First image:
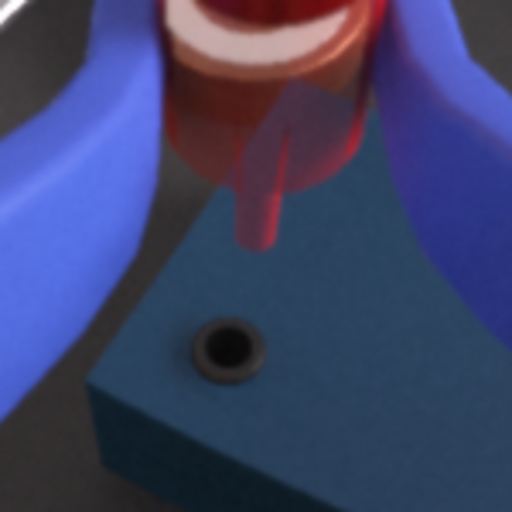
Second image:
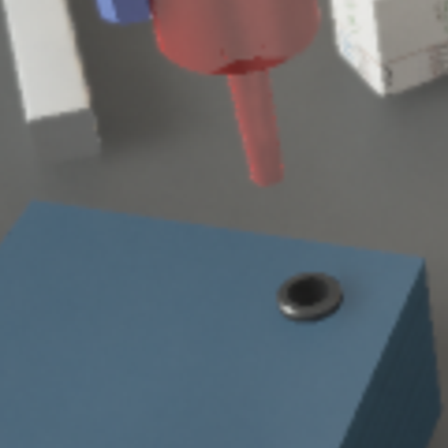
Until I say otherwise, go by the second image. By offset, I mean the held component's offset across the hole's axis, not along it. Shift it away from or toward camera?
Away
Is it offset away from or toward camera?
Toward
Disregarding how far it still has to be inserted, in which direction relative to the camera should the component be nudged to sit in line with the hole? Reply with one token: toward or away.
away
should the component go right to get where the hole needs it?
yes
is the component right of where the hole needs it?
no
